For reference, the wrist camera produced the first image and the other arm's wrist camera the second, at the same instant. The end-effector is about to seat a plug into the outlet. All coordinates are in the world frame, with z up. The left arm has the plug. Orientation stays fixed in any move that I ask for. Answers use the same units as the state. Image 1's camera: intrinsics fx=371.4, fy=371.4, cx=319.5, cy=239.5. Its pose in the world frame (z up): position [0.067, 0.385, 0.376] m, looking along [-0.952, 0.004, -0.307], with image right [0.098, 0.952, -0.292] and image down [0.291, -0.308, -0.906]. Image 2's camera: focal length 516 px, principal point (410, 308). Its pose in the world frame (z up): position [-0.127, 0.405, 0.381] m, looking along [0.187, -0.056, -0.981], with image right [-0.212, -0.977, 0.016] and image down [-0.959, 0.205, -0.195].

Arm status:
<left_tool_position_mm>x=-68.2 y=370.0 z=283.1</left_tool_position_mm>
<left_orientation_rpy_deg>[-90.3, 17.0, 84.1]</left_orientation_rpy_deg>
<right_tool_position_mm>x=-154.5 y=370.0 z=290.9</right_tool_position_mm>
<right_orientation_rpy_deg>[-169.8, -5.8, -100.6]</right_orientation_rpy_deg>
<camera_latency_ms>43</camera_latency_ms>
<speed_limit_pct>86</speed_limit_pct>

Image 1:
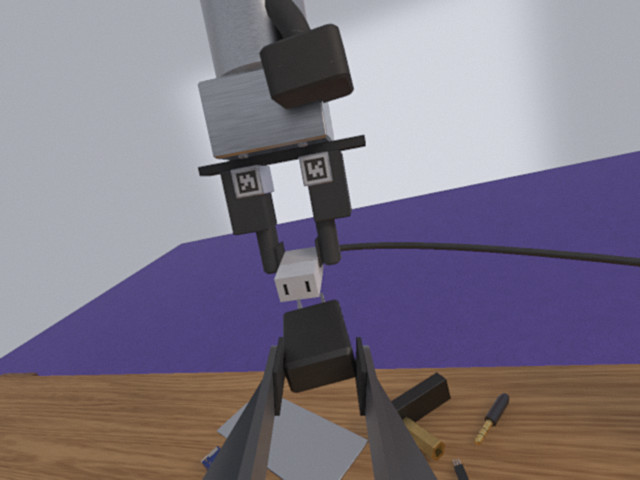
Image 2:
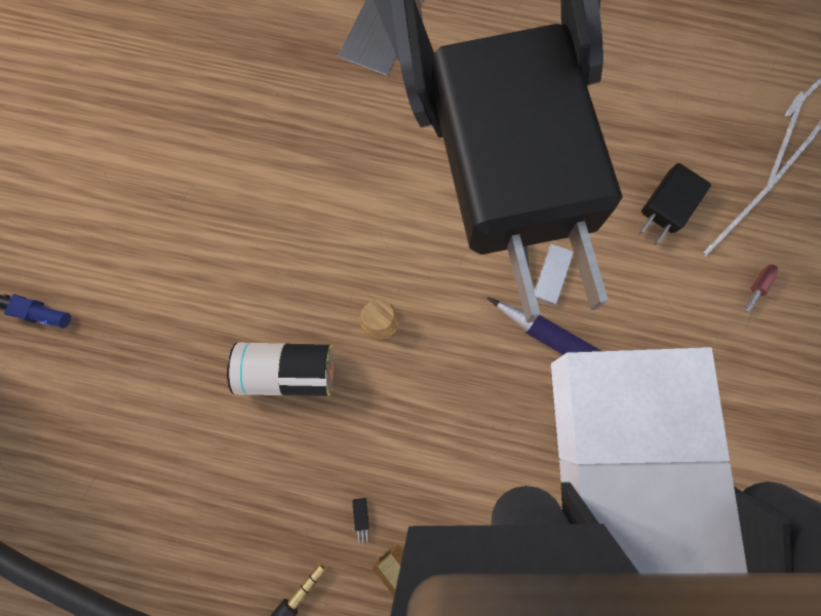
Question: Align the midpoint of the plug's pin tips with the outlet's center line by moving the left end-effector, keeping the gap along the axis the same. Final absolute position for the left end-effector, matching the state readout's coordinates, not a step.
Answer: x=-69.5 y=362.2 z=287.9

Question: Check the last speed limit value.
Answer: 86%
